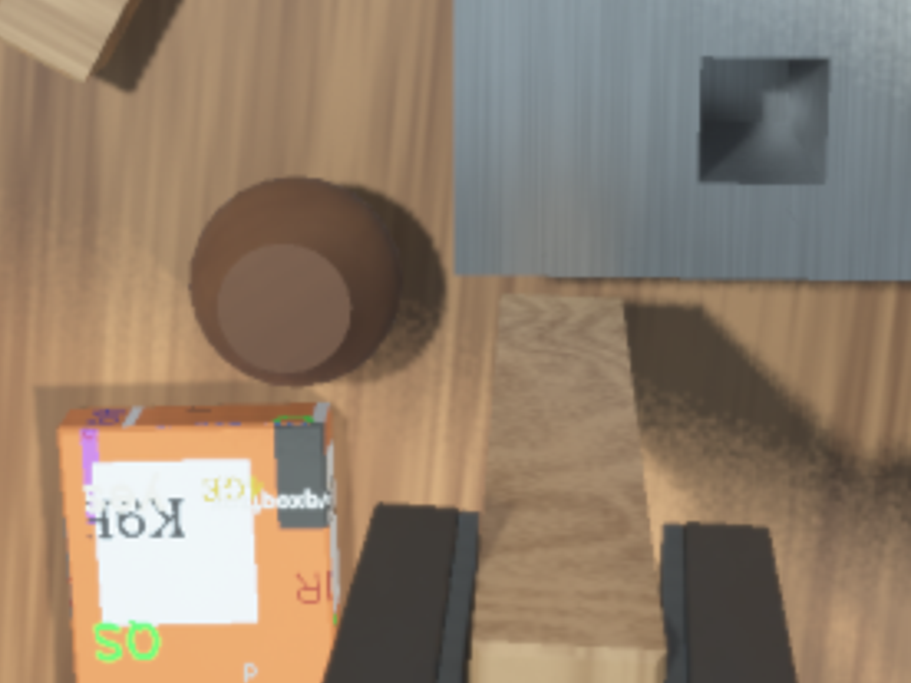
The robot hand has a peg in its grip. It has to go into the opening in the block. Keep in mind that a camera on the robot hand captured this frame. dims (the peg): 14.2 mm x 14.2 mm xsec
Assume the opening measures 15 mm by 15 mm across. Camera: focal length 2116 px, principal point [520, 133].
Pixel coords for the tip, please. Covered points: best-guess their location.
[558, 352]
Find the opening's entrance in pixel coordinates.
[763, 121]
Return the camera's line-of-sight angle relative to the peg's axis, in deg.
17
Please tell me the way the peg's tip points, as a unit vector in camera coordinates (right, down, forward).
[0.01, -0.19, 0.98]
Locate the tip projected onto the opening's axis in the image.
[763, 121]
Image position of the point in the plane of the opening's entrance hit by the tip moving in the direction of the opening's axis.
[558, 351]
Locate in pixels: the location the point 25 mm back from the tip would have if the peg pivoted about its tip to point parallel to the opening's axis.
[560, 419]
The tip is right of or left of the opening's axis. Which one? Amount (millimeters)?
24 mm left
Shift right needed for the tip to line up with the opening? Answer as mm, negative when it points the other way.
+24
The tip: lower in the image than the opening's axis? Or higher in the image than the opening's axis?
lower
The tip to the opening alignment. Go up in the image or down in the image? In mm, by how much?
28 mm up
